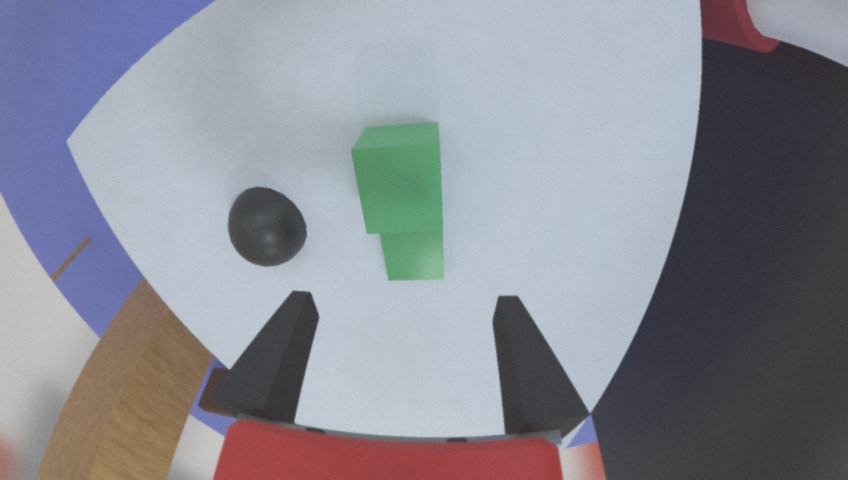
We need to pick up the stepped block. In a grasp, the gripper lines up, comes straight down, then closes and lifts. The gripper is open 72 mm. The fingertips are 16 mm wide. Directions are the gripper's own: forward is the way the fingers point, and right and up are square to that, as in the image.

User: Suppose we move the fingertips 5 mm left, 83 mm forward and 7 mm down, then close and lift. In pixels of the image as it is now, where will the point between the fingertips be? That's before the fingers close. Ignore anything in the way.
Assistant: (406, 210)

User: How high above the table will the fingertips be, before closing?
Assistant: 41 mm

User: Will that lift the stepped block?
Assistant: Yes.

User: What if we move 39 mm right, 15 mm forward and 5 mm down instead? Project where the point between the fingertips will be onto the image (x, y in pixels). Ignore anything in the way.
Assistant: (496, 289)

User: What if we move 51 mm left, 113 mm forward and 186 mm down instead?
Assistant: (372, 338)

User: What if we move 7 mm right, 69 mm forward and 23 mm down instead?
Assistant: (424, 246)
